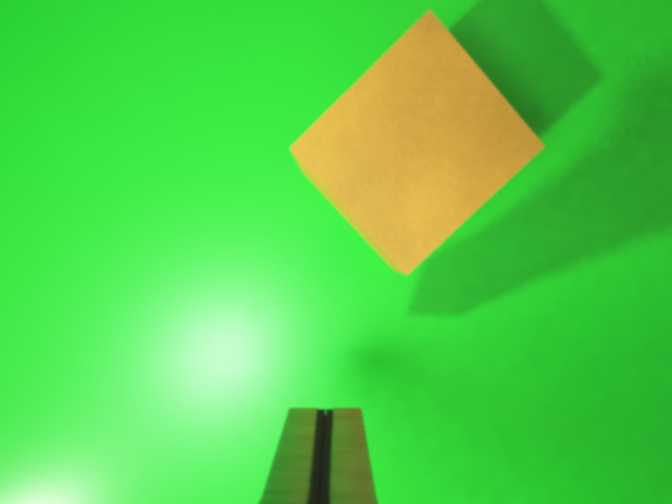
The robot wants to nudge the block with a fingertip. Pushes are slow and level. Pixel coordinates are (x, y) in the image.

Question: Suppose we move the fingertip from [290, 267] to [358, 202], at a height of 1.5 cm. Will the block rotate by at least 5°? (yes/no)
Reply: no
